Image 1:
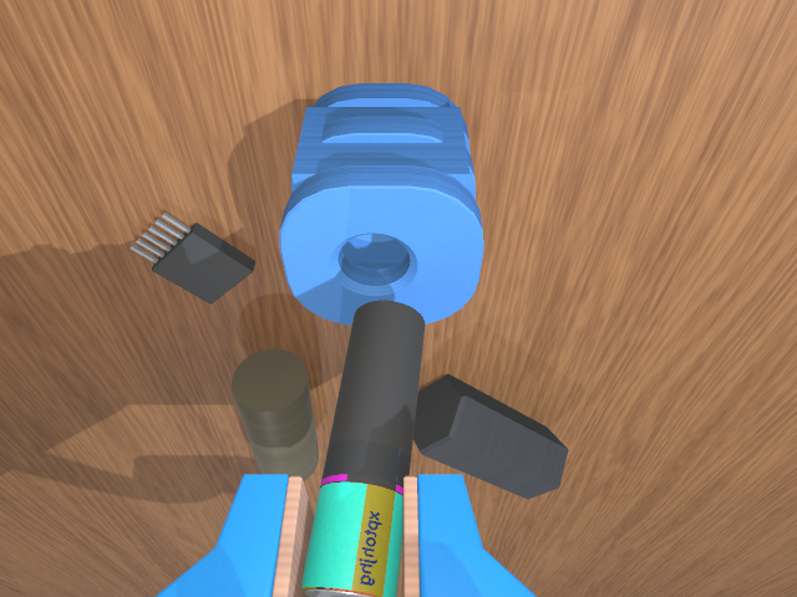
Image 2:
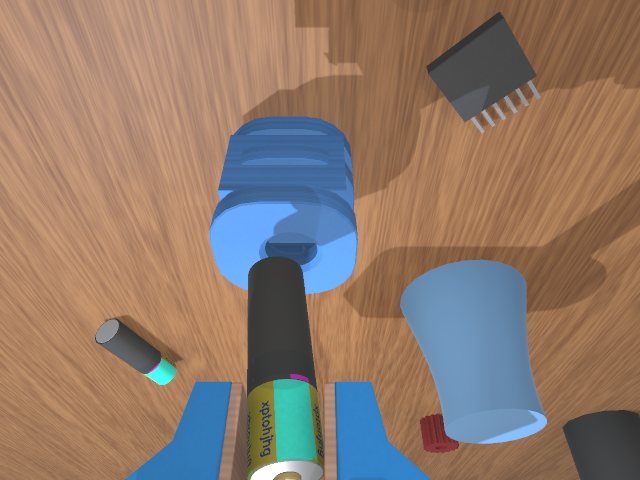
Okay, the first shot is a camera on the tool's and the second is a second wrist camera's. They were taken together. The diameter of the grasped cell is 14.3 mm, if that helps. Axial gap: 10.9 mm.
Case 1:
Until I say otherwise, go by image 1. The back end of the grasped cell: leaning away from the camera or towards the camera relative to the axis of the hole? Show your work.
If it were straight, the grasped cell would be seen about 50° from end-on
It's seen about 57° from end-on
Its back end leans 57 - 50 = 7° away from the camera, so its tip points towards the camera
Answer: away
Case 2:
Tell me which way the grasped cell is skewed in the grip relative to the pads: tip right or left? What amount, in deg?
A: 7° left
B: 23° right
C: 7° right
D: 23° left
C
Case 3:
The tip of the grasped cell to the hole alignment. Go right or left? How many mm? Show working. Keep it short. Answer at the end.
Tip at x=389, y=320, hole at x=373, y=266
Gap along the axis ≈ 10.9 mm
Pushed straight in, it lands at x=390, y=280
Its miss has a component of 16.7 px right
Scale that way ≈ 4.77 px/mm
Offset = 16.7 / 4.77 = 3.5 mm
Answer: left, 3.5 mm
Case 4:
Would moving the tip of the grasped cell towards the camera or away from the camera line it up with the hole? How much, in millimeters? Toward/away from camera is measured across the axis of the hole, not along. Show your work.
Image 1: tip at x=389, y=320, hole at x=373, y=266
Image 2: tip at x=275, y=275, hole at x=291, y=254
Let g be the gap along the axis, d the offset away from image 1's camera, and s the offset to the right in image 1
s ≈ 3.5 mm
In image 1 it looks 10.5 mm out along the axis: 0.7 g + 0.71 d - 0.02 s = 10.5
In image 2 it looks 5.7 mm out along the axis: 0.76 g - 0.65 d + 0.03 s = 5.7
Solving: g = 10.9 mm, d = 4.1 mm
Answer: towards, 4.1 mm
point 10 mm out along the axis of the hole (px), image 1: x=372, y=302
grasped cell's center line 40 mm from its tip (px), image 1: x=358, y=529
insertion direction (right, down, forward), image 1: [0.00, -0.75, 0.66]
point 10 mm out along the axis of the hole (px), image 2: x=289, y=282
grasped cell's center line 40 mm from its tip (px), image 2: x=284, y=422
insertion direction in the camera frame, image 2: [0.00, -0.75, 0.66]
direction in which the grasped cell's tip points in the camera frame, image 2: [-0.12, -0.67, 0.74]
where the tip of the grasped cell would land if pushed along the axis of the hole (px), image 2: x=278, y=244
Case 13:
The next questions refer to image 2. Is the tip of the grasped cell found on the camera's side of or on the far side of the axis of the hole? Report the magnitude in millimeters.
camera's side, 3.9 mm
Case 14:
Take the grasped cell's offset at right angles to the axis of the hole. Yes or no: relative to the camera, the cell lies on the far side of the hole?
No
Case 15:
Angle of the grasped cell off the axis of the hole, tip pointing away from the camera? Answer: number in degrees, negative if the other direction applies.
7
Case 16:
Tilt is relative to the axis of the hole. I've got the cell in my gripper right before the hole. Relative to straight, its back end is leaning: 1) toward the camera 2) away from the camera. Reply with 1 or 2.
1
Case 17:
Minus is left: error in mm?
-3.8 mm
